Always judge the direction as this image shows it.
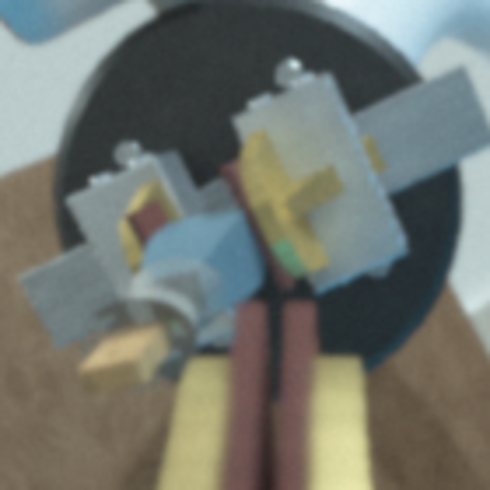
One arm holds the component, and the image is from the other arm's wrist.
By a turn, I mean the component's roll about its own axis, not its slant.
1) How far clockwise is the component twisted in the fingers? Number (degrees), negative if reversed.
12

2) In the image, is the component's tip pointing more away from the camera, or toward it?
Toward

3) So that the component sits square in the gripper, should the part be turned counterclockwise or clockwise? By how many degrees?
12° counterclockwise
